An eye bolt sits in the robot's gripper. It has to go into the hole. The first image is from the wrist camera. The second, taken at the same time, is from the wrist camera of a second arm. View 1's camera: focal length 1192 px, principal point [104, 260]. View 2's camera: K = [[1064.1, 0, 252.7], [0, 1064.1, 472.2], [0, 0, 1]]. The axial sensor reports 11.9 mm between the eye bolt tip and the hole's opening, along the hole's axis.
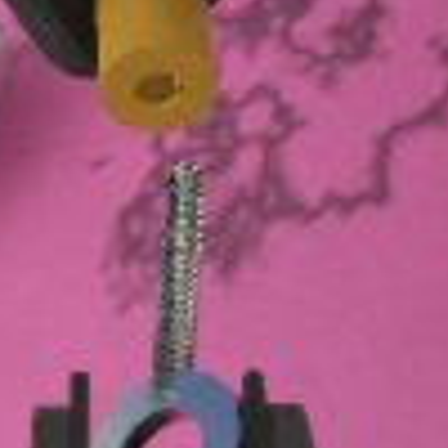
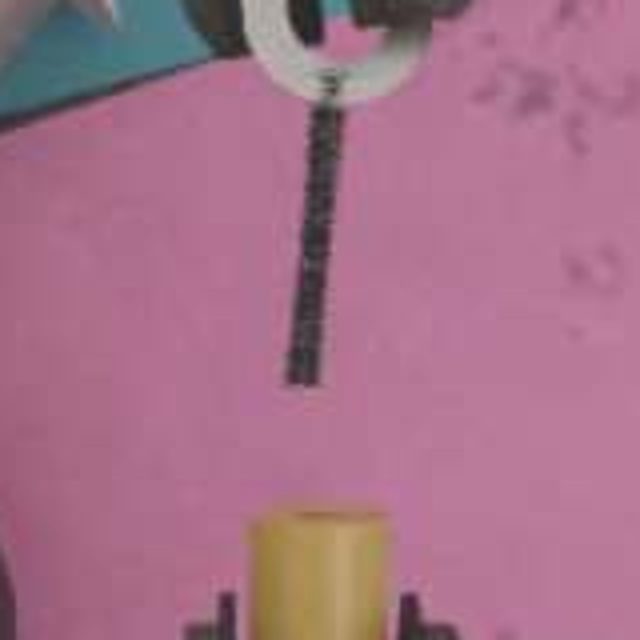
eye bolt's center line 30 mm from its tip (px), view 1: [168, 419]
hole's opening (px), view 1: [158, 90]
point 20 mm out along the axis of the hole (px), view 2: [320, 301]
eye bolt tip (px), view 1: [187, 174]
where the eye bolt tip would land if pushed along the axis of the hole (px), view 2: [300, 510]

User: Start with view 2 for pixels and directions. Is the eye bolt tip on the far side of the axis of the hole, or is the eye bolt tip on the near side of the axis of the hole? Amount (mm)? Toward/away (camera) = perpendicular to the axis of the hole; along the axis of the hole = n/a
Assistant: far side, 2.2 mm

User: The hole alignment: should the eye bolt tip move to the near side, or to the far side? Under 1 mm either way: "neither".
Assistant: near side

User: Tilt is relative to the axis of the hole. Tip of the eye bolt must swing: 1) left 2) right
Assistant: 2
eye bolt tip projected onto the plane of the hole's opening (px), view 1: [181, 95]

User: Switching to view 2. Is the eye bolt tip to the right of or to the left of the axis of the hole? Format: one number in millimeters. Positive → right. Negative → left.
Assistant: -1.7

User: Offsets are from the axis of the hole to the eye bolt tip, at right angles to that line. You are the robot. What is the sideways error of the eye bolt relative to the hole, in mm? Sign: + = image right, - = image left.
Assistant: -1.7 mm
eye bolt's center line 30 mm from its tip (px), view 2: [333, 58]
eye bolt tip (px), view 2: [301, 387]
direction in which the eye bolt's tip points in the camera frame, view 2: [-0.09, 0.98, 0.19]
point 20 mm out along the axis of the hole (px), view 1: [166, 229]
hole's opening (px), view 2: [318, 513]

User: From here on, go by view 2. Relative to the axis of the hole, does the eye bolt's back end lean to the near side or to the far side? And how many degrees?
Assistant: near side, 4 deg

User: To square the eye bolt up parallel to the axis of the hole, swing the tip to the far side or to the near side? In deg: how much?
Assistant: near side, 4 deg

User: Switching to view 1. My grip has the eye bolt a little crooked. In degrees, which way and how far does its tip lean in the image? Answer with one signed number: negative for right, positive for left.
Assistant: -7°

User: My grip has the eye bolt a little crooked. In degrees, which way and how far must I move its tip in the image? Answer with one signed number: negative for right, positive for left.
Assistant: 7°
